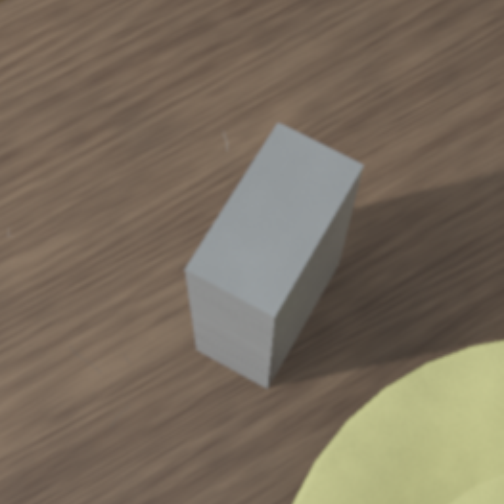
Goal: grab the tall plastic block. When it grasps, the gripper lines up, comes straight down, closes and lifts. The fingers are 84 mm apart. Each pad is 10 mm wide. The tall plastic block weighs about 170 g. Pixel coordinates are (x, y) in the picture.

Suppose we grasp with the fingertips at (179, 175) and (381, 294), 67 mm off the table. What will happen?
It's held firmly, and lifts cleanly.
